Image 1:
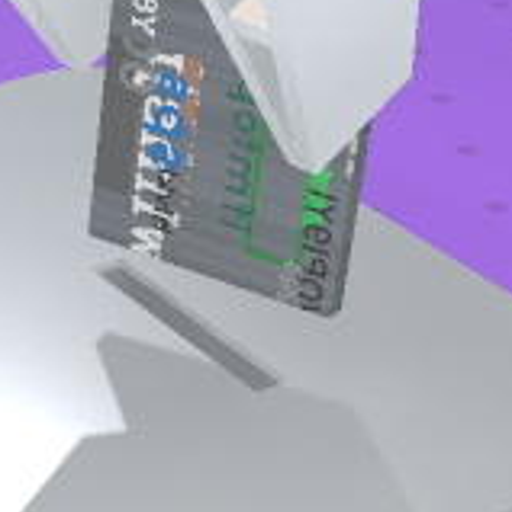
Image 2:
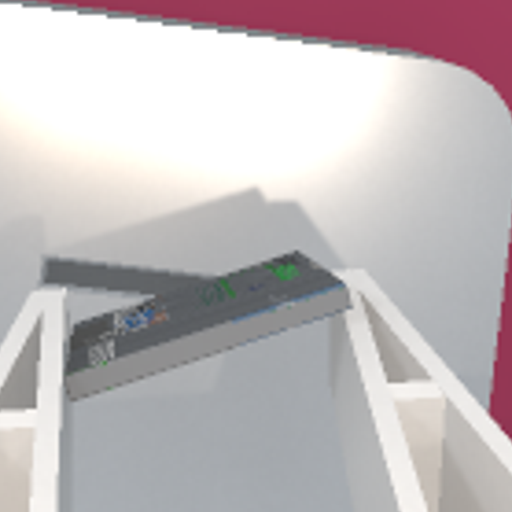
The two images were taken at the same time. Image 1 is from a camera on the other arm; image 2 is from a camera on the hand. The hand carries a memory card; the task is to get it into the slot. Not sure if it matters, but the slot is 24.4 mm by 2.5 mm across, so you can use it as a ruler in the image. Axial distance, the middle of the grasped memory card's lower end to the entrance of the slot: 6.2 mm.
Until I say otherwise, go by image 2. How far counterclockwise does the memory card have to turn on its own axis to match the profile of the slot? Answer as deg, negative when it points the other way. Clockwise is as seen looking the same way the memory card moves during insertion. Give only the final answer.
-24.2

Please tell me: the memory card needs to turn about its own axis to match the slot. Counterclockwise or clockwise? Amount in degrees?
clockwise, 24.2°

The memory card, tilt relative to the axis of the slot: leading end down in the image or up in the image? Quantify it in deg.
down, 6.8°

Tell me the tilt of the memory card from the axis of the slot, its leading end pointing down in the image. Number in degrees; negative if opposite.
6.8

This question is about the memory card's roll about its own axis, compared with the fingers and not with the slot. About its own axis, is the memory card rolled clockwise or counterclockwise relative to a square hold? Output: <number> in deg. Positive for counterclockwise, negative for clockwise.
13.9
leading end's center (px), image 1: (211, 272)
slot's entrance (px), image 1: (185, 321)
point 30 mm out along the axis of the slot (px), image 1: (193, 7)
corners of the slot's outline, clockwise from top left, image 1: (97, 269), (120, 261), (280, 379), (257, 387)
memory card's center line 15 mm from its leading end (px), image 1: (232, 111)
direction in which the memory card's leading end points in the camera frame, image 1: [-0.09, 0.90, 0.43]
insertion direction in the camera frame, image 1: [0.00, 0.87, 0.50]
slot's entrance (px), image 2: (159, 285)
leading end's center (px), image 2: (189, 296)
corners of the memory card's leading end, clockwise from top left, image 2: (73, 323), (297, 250), (303, 270), (78, 344)
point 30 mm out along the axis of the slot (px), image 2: (169, 365)
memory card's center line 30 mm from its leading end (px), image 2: (208, 338)
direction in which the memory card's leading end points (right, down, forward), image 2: [-0.09, 0.16, 0.98]
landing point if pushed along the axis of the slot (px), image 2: (186, 283)
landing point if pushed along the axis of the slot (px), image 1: (209, 333)

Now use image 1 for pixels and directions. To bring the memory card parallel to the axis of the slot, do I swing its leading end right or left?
right

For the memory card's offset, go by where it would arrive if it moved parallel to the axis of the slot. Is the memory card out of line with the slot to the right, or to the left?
right
